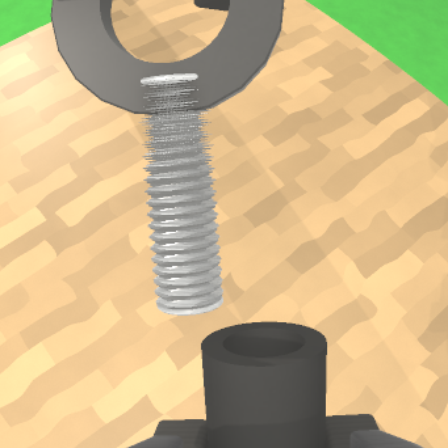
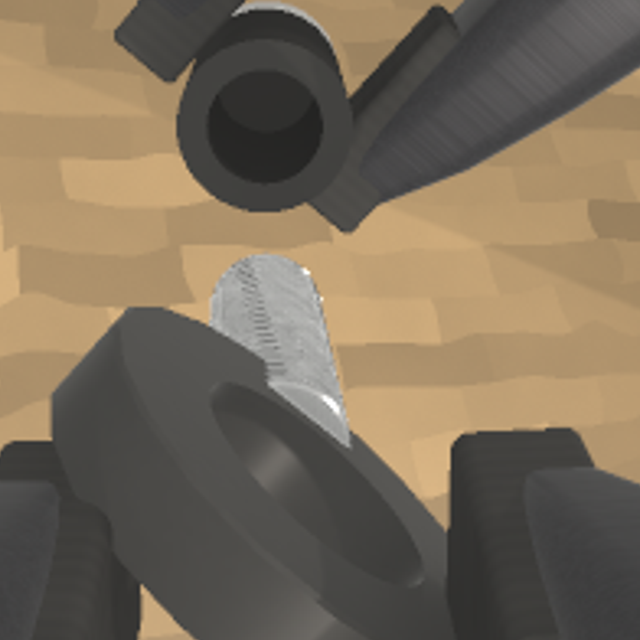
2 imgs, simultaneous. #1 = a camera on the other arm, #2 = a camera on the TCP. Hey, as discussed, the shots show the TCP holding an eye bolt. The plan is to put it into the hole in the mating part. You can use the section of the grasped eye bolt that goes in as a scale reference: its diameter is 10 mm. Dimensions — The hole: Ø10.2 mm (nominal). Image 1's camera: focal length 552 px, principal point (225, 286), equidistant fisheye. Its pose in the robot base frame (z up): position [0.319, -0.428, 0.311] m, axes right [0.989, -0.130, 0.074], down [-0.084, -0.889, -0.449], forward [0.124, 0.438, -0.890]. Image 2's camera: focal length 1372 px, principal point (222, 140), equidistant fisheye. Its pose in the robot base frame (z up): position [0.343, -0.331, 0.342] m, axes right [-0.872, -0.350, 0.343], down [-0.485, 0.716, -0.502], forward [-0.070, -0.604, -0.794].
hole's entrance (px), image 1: (263, 341)
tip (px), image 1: (190, 304)
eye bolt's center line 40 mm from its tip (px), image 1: (168, 21)
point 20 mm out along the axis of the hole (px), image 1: (258, 178)
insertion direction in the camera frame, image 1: [0.05, 0.97, 0.26]
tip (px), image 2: (265, 304)
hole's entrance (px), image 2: (264, 127)
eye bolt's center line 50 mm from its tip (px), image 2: (291, 576)
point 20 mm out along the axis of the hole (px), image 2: (262, 181)
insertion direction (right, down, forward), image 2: [0.04, -0.21, 0.98]
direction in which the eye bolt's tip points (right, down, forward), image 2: [0.00, -0.19, 0.98]
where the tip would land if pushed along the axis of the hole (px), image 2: (265, 298)
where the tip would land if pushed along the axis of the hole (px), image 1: (191, 314)
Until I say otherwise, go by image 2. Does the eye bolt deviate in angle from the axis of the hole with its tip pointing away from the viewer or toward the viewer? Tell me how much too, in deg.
away, 1°
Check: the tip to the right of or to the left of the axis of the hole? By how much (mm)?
right, 0.5 mm
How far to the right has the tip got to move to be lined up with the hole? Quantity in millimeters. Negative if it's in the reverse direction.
-0.5
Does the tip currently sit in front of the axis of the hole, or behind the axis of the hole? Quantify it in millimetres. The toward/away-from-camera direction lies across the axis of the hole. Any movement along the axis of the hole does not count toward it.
behind, 15.8 mm
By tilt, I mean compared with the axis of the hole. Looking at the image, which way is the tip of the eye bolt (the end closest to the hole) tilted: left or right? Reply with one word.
left
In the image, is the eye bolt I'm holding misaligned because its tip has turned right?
No
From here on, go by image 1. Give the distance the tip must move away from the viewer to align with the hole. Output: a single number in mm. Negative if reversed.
-12.6
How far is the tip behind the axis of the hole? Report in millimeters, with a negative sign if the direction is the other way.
12.6
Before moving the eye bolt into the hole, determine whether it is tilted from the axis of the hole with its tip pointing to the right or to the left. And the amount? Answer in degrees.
right, 1°
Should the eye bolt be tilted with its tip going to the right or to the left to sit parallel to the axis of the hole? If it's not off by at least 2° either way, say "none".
none
